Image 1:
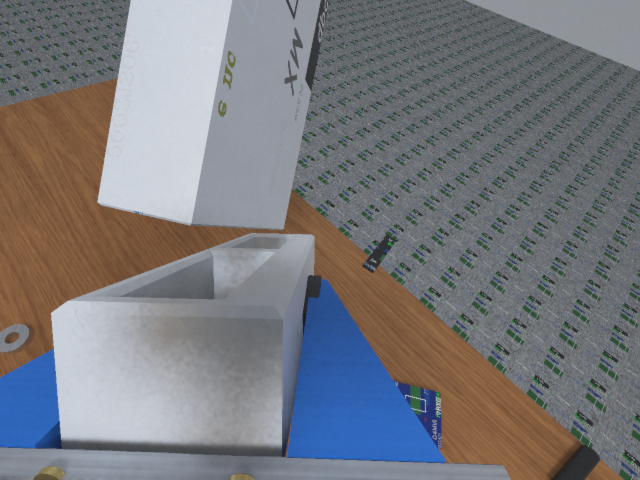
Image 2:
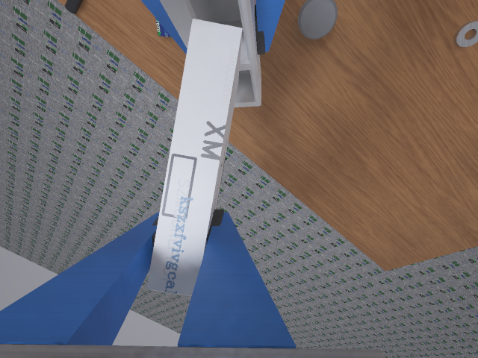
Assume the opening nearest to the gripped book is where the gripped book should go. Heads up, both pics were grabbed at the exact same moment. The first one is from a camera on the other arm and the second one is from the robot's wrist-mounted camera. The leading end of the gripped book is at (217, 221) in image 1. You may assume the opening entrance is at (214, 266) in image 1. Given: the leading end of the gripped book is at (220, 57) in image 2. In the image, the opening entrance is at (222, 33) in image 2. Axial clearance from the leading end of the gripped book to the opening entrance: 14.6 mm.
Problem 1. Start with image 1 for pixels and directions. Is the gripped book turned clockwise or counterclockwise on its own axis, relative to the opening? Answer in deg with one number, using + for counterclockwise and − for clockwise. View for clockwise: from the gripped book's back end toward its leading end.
-10

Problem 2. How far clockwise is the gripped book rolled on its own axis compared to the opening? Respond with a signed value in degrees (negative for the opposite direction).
10

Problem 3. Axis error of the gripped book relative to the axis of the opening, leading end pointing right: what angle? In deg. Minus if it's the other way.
-11

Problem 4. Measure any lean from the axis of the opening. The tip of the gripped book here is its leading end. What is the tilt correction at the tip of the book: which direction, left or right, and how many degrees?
Right, 11°
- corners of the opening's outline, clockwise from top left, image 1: (106, 294), (213, 251), (271, 252), (218, 296)
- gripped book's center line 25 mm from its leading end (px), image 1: (232, 141)
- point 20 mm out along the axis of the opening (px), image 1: (213, 203)
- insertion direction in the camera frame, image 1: [-0.02, 0.99, 0.11]
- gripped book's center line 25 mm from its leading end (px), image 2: (213, 98)
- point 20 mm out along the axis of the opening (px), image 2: (222, 65)
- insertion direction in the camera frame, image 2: [0.00, -1.00, 0.07]
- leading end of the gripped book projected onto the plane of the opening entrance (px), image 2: (220, 34)
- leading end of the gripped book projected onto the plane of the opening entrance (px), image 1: (218, 266)
